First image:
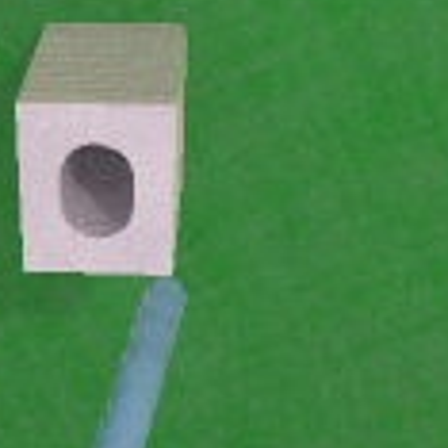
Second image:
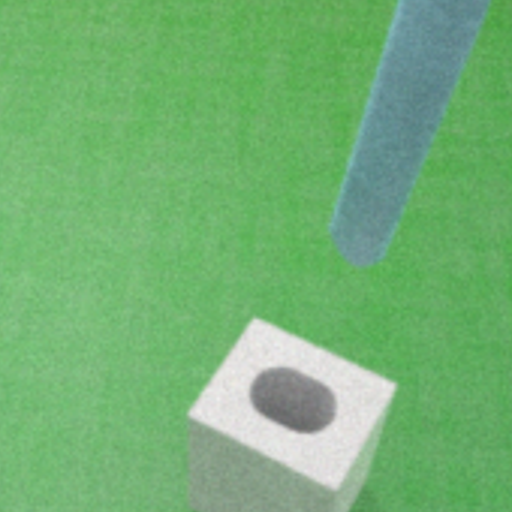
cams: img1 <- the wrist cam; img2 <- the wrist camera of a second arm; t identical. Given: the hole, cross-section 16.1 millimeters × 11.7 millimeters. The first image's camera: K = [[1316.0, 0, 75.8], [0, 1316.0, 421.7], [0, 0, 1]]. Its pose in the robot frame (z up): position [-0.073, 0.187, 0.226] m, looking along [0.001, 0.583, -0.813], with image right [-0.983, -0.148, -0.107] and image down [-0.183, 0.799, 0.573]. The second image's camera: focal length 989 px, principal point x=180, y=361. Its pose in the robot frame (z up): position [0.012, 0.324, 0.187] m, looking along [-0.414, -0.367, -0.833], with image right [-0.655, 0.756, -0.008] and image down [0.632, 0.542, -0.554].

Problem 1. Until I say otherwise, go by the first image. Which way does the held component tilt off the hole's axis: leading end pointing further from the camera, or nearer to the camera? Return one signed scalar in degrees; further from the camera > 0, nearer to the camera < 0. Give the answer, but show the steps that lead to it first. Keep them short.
Leading end at x=165, y=292
30 mm back along its center line: x=122, y=434
If it were straight, that would be at x=152, y=414
The difference has a component of 26.3 px further from the camera
At about 6.72 px/mm, that's 26.3 / 6.72 = 3.9 mm
Its rear end leans asin(3.9 / 30) = 7° that way, so its leading end points nearer to the camera
Answer: -7

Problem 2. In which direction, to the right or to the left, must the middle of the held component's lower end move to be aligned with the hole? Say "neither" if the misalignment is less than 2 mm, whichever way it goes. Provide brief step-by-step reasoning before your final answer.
Leading end at x=165, y=292, hole at x=96, y=192
Gap along the axis ≈ 28.6 mm
Pushed straight in, it lands at x=174, y=202
Its miss has a component of 78.8 px to the right
Scale that way ≈ 6.38 px/mm
Offset = 78.8 / 6.38 = 12.4 mm
Answer: Left

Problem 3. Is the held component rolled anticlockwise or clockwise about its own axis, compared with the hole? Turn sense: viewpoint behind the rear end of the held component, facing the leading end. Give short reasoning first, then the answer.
Across its leading end, its midline runs from x=154, y=287 to x=176, y=296
Matched to the hole, that would run from x=153, y=291 to x=177, y=293
So it's rolled about 19° clockwise
Answer: Clockwise

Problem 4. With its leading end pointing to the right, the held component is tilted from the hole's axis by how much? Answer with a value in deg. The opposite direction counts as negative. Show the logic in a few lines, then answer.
Leading end at x=165, y=292
30 mm back along its center line: x=122, y=434
If it were straight, that would be at x=152, y=414
The difference has a component of 26.2 px to the left
At about 8.24 px/mm, that's 26.2 / 8.24 = 3.2 mm
Its rear end leans asin(3.2 / 30) = 6° that way, so its leading end points to the right
Answer: 6
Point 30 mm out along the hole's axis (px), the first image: x=76, y=285
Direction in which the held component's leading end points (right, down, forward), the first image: [0.23, -0.65, 0.72]
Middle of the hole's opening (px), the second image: x=293, y=399
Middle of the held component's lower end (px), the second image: x=352, y=252
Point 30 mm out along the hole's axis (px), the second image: x=310, y=296
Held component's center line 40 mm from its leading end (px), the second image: x=413, y=84
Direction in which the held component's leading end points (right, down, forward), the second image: [-0.03, 0.41, 0.91]
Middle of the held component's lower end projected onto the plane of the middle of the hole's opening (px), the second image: x=331, y=353
